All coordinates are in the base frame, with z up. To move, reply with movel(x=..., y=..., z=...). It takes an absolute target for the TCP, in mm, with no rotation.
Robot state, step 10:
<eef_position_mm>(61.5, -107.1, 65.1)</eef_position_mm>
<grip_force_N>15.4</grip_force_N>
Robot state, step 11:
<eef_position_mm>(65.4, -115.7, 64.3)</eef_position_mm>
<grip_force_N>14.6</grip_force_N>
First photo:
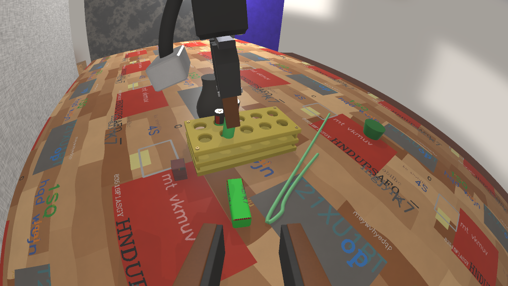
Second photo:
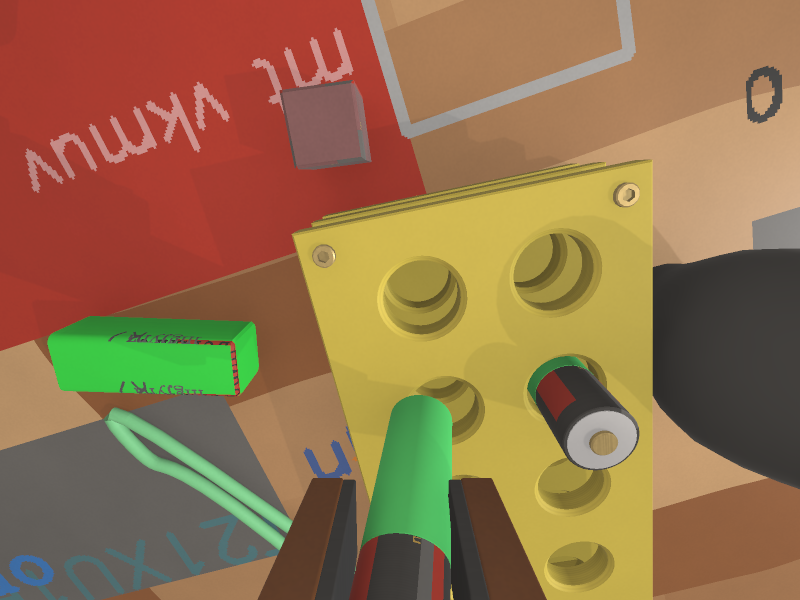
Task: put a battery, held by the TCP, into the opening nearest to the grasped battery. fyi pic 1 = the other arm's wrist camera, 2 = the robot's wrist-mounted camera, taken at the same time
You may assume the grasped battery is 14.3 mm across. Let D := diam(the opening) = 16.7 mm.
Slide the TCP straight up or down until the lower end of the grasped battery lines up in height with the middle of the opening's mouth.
movel(x=65.4, y=-115.7, z=63.2)
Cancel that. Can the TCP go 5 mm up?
movel(x=65.4, y=-115.7, z=69.3)
